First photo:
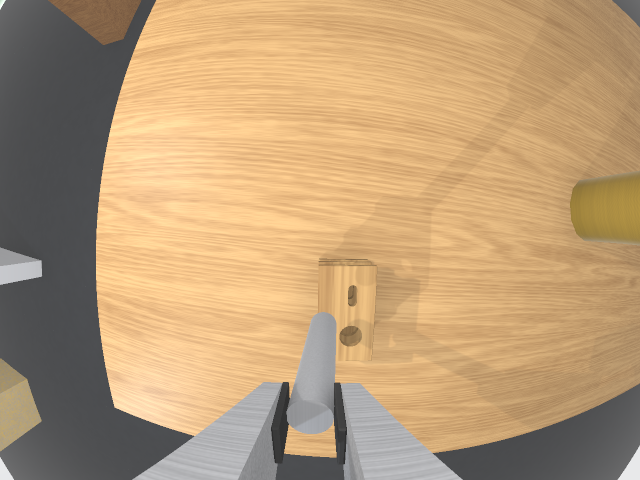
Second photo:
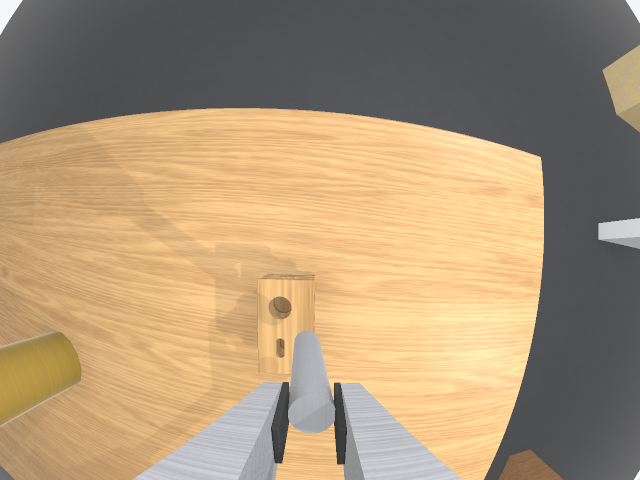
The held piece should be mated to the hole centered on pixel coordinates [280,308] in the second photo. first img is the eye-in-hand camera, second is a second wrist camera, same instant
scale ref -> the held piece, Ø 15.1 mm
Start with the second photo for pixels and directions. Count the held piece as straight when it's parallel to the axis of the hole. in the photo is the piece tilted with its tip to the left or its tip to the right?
left

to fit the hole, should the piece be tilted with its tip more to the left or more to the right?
right

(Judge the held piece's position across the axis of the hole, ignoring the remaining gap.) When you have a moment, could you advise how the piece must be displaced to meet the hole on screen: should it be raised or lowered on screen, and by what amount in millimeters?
Raised, 16.8 mm

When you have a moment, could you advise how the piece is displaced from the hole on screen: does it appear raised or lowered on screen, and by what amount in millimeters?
Lowered, 16.8 mm

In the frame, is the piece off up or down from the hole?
down

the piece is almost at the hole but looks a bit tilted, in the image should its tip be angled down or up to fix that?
its tip should be angled up.

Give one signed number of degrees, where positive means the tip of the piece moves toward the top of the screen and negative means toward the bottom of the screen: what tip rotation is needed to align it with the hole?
2

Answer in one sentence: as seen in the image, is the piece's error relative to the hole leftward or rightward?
Its error is rightward.

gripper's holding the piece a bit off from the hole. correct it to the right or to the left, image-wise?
to the left

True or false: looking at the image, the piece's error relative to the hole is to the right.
True
